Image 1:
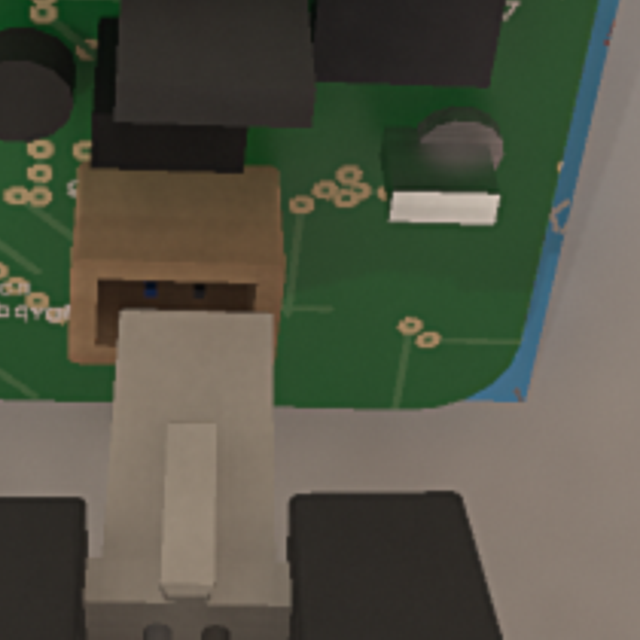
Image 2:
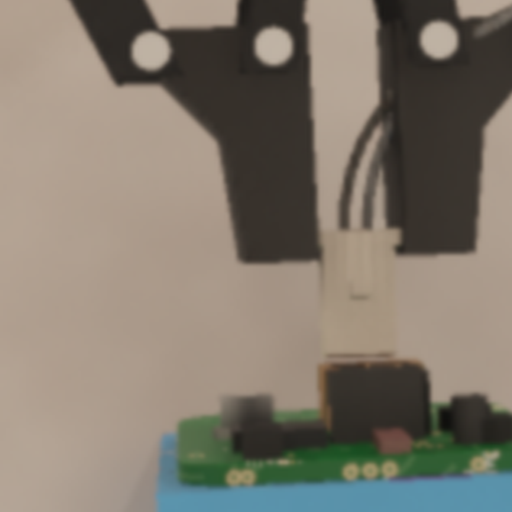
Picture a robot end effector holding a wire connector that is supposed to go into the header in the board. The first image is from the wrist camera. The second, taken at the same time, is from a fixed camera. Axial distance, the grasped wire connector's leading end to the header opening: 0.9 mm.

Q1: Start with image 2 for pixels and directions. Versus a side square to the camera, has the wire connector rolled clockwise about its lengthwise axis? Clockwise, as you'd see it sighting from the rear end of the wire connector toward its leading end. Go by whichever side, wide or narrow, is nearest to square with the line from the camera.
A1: no
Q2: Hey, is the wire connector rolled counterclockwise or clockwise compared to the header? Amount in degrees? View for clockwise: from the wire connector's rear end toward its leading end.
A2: counterclockwise, 3°
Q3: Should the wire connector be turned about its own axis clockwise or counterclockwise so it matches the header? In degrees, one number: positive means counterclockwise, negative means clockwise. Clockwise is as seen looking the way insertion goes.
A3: -3
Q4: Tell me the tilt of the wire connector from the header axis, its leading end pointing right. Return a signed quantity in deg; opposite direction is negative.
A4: -1
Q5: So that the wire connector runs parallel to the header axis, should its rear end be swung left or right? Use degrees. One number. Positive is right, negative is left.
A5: -1
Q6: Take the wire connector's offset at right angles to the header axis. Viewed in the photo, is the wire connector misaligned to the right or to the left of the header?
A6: Left
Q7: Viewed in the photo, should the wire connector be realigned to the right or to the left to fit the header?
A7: Right
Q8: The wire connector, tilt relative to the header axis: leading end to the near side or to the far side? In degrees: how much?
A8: near side, 7°
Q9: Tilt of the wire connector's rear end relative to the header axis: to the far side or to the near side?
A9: far side
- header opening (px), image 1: [174, 315]
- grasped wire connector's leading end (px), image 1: [196, 334]
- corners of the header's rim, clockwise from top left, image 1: [97, 278], [257, 283], [249, 350], [94, 346]
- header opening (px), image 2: [370, 363]
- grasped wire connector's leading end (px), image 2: [358, 356]
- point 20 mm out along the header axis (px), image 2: [362, 205]
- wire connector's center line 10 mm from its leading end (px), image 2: [356, 277]
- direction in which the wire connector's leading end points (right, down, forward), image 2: [0.02, 0.99, -0.16]
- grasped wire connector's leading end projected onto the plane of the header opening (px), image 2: [359, 364]
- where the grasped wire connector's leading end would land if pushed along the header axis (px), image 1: [196, 320]
